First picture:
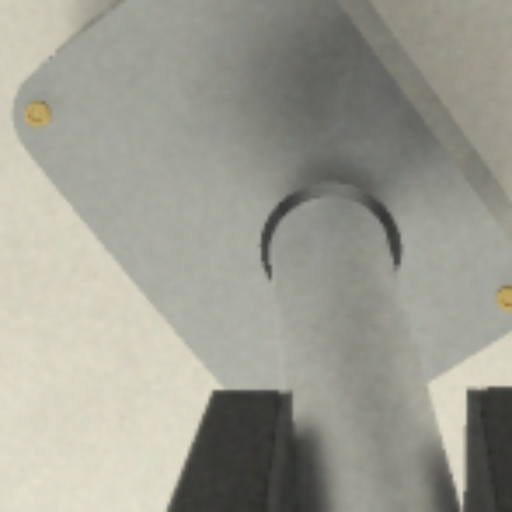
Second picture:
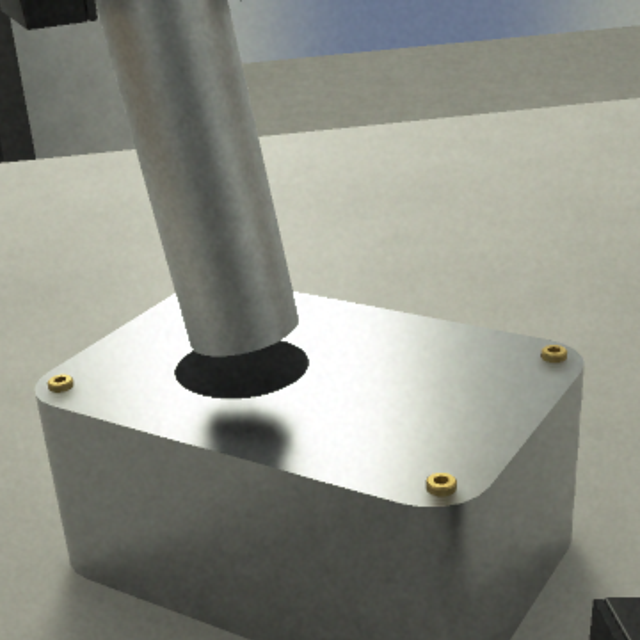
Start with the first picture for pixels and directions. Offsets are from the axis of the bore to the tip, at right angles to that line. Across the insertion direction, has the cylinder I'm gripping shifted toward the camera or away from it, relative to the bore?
It has shifted toward the camera.

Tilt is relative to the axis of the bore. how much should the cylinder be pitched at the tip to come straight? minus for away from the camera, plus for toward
-5°

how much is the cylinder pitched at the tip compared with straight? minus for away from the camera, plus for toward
+5°

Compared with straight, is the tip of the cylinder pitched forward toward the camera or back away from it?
The tip is pitched forward toward the camera.

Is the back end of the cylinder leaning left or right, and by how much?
Right, 7°

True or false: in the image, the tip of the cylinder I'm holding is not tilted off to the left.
False
